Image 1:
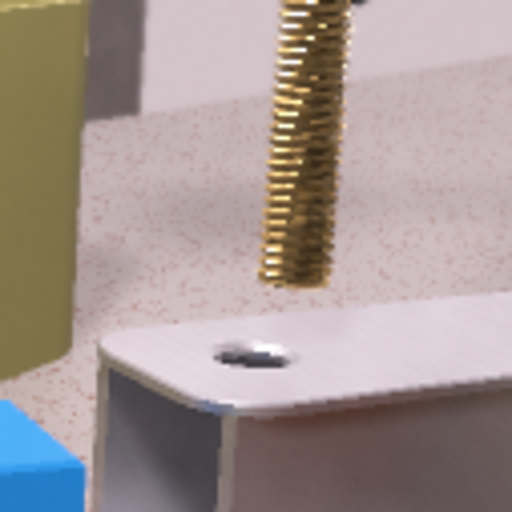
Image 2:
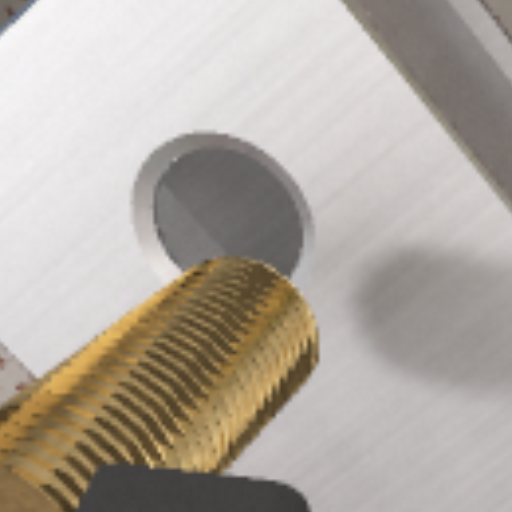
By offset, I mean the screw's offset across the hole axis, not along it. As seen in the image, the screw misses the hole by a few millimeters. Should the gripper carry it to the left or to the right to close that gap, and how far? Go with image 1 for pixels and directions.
To the left, 4.6 mm

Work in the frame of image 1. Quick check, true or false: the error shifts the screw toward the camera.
False
